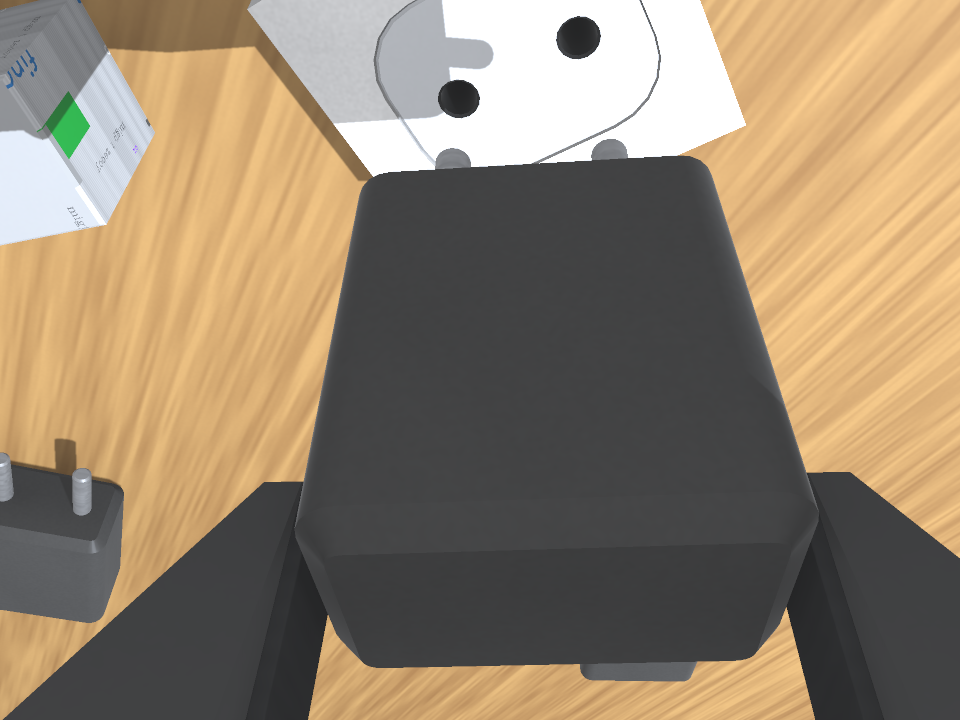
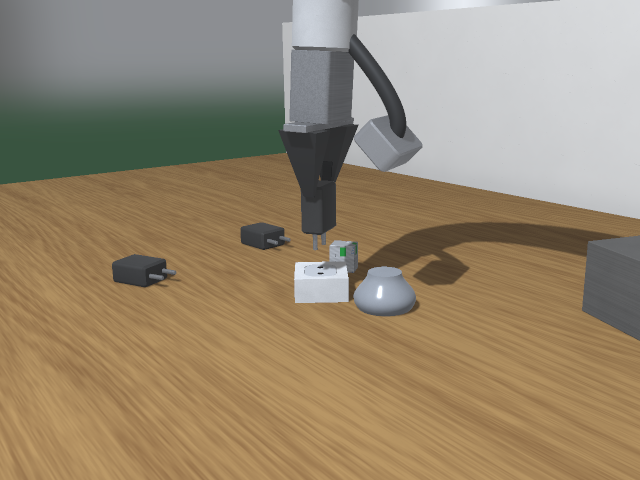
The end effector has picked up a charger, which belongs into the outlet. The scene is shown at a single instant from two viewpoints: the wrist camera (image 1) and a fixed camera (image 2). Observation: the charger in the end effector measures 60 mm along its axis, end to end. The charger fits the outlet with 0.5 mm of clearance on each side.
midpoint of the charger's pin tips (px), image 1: (530, 156)
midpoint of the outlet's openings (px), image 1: (517, 69)
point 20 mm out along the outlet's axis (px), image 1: (520, 145)
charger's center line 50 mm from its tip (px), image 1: (548, 495)
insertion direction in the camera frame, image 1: [0.01, -0.72, 0.70]
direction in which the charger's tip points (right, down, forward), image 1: [0.01, -0.72, 0.70]
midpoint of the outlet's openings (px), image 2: (320, 270)
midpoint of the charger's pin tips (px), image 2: (319, 247)
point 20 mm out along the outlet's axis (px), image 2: (320, 249)
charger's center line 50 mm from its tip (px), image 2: (318, 194)
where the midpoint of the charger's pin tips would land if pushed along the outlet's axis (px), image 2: (320, 270)
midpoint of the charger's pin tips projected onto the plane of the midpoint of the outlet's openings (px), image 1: (525, 68)
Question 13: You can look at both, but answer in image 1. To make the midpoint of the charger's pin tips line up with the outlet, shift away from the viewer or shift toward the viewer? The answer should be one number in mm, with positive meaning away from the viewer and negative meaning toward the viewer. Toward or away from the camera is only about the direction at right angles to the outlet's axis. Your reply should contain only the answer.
0.1
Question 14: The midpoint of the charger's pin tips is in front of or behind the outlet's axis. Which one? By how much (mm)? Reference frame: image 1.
in front, 0.1 mm
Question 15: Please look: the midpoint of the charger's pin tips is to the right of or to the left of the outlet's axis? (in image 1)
right
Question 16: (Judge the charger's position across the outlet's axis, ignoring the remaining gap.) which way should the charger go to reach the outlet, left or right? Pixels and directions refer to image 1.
left
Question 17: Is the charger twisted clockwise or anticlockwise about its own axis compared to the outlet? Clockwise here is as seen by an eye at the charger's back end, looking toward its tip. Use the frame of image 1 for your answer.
clockwise
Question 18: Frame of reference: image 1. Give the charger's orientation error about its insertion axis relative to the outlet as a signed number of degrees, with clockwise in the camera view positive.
25°
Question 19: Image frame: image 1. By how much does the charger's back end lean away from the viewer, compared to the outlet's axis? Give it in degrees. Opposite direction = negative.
0
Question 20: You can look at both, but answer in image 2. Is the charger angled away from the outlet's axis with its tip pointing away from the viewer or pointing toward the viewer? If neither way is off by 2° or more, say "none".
none
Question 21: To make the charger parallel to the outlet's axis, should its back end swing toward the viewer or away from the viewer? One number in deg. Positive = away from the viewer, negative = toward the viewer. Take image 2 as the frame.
0
